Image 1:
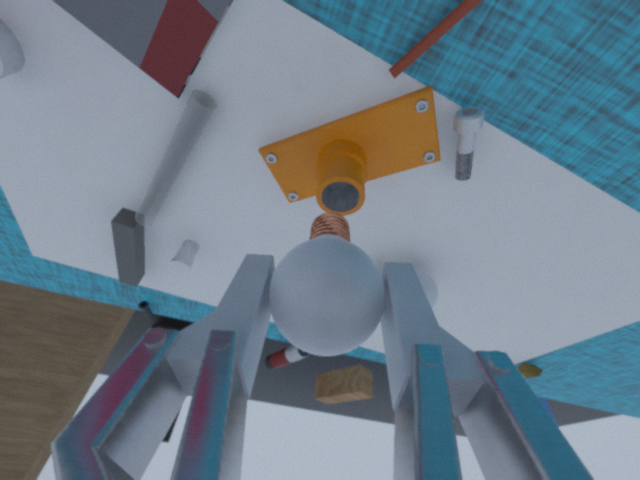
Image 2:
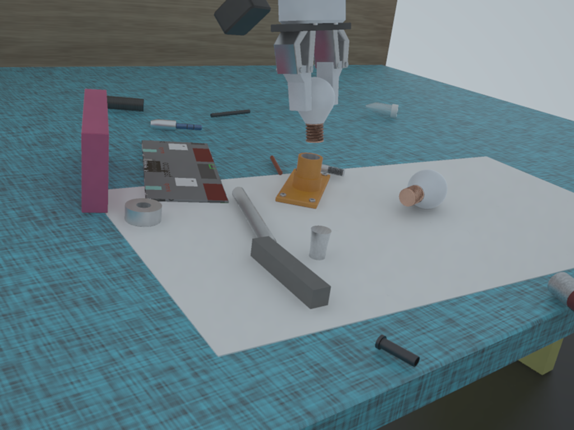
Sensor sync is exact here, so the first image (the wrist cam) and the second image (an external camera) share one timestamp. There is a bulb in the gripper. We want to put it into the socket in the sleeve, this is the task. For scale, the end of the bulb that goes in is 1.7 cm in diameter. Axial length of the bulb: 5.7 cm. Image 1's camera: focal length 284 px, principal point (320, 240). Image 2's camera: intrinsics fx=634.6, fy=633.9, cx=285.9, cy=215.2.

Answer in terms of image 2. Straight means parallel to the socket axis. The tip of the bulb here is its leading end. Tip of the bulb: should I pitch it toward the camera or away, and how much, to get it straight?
Away, 6°
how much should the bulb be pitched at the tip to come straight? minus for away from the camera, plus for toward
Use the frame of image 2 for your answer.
-6°
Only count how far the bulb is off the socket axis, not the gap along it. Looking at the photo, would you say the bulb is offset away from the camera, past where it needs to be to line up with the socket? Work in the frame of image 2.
No
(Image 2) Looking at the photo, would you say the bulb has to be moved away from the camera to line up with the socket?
Yes
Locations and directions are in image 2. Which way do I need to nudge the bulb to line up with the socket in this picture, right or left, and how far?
Left, 1.8 mm
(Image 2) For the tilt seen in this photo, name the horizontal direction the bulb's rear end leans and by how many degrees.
Left, 9°
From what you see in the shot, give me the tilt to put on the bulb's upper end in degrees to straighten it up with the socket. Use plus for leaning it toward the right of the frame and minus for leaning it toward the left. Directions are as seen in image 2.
9°
